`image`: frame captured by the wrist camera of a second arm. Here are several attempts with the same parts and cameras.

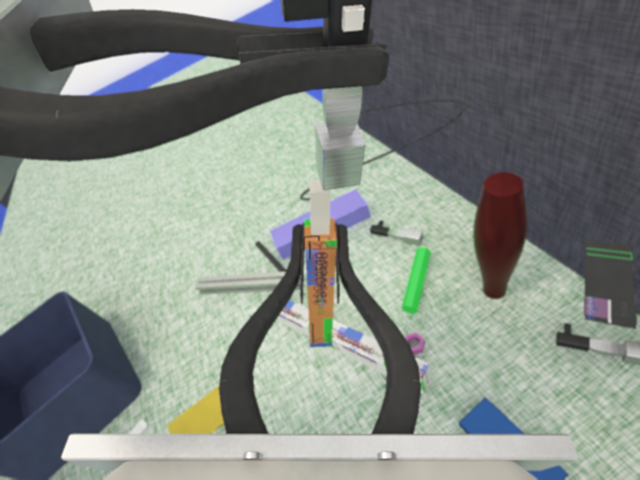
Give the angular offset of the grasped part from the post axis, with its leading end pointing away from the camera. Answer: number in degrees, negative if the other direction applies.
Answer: 6
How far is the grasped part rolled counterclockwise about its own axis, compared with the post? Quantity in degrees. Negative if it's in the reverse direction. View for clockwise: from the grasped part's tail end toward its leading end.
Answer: 9
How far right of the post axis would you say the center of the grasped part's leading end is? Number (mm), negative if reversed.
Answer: 6.0
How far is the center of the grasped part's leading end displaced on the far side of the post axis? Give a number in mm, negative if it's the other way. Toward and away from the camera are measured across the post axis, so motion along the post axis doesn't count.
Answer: -2.1

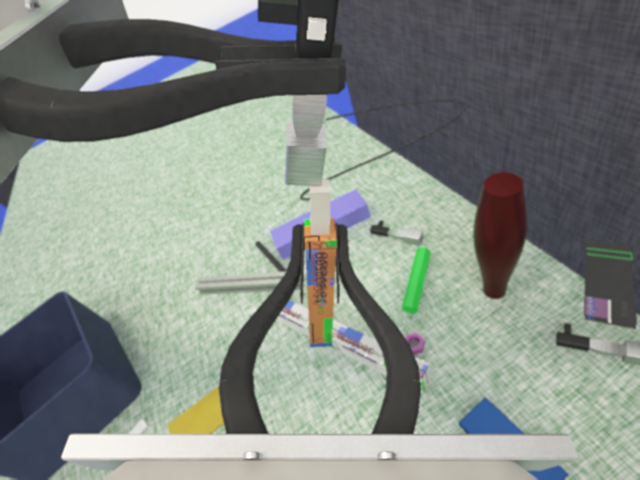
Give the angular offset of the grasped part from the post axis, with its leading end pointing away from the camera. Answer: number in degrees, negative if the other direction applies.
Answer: 4
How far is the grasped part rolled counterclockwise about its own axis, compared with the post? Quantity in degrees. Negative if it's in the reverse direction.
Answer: -1
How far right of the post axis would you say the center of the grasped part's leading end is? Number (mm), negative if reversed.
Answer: -5.7
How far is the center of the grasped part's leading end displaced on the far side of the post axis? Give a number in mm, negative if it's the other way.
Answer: 5.5

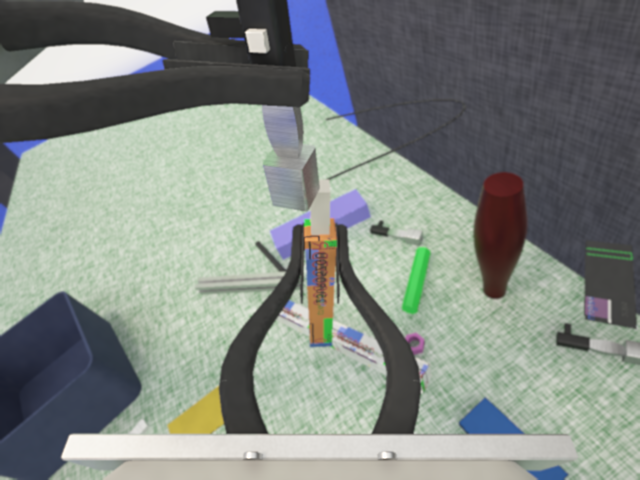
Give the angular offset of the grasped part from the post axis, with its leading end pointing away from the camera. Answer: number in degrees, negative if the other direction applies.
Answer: 0
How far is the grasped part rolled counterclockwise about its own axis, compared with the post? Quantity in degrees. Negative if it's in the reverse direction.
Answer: -22
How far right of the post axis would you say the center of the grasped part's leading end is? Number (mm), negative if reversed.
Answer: -7.9
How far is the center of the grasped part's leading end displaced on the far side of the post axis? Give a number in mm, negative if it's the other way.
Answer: -7.0

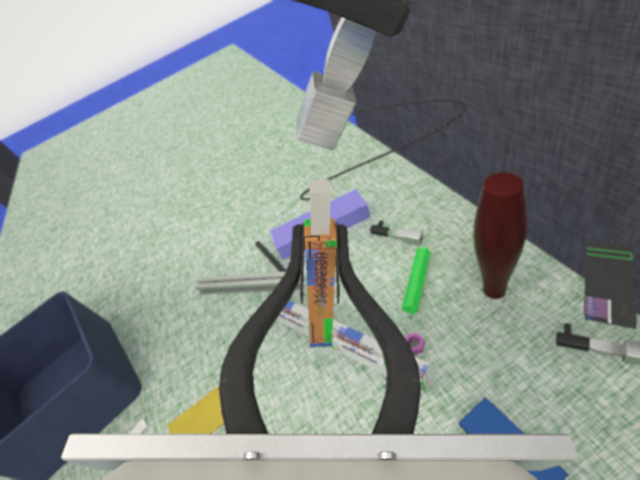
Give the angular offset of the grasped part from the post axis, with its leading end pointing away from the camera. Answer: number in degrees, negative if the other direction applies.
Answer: -2
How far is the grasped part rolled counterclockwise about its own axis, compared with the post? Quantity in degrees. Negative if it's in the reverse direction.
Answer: 0
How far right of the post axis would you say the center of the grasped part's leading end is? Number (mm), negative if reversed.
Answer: -1.5
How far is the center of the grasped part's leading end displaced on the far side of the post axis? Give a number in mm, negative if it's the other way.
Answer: 3.7

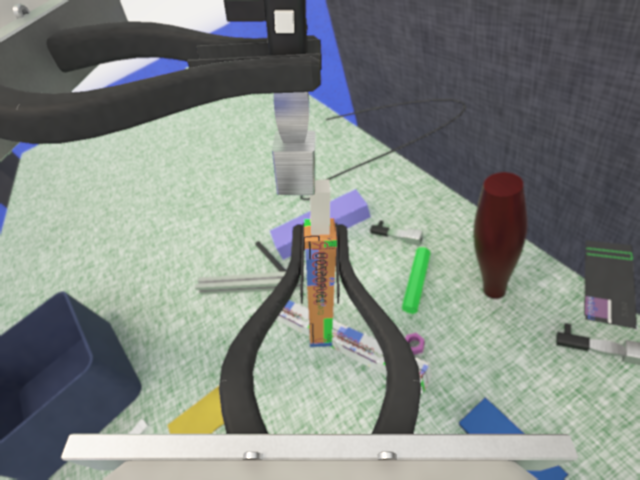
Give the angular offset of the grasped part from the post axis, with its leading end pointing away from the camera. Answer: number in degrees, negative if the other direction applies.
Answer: -3
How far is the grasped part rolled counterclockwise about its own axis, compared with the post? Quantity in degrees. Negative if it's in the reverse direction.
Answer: -4
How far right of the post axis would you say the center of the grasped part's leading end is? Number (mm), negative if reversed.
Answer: -7.8
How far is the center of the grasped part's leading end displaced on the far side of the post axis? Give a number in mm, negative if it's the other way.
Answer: -1.8

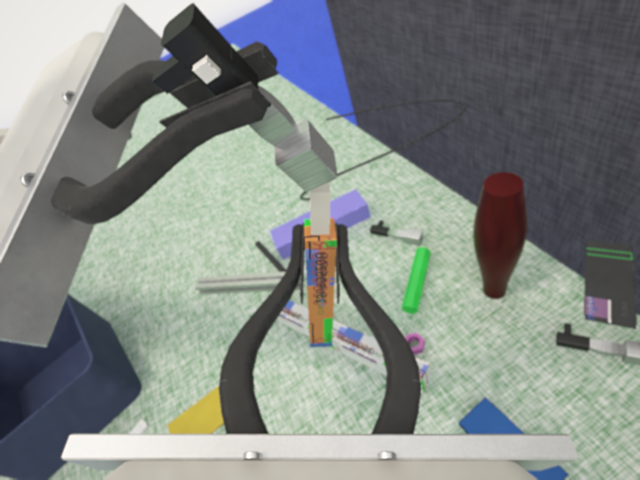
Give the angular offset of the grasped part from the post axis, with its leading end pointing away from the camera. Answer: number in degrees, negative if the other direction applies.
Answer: 16
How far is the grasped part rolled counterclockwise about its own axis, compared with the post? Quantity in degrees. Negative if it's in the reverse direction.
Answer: -1
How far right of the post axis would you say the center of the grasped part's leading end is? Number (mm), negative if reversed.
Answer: 0.0
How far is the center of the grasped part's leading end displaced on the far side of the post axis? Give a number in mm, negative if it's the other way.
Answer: 0.0

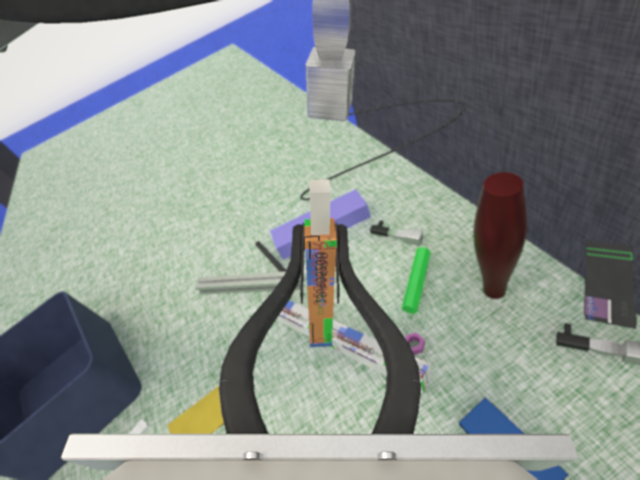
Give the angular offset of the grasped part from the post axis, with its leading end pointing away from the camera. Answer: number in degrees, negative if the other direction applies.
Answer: 3
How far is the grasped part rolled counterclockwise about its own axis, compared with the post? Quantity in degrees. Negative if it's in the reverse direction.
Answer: -13
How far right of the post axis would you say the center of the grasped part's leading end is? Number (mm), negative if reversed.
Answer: 3.2
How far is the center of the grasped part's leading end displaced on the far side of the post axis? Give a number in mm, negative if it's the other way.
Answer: 11.3
